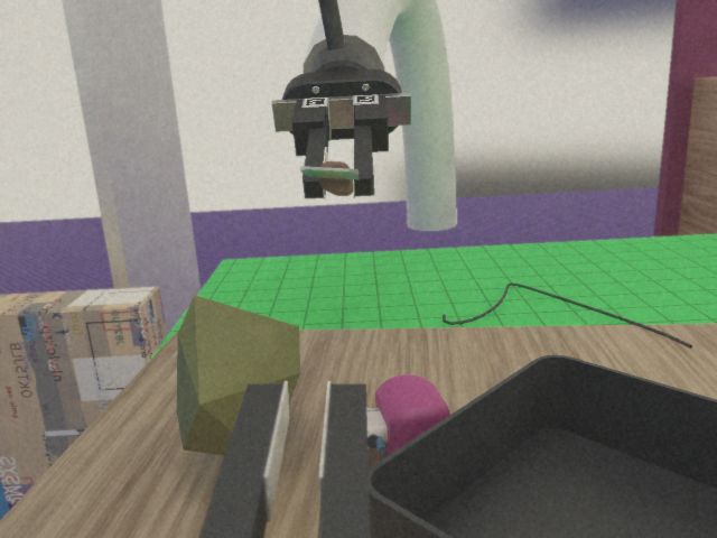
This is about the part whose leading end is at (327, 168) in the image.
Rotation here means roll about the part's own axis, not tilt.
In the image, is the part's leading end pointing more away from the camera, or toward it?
Toward
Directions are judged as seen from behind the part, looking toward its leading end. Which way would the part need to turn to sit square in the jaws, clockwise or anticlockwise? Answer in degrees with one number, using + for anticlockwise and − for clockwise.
-6
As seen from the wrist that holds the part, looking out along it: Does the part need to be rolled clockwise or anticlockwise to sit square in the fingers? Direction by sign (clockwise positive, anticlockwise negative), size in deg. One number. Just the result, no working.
6
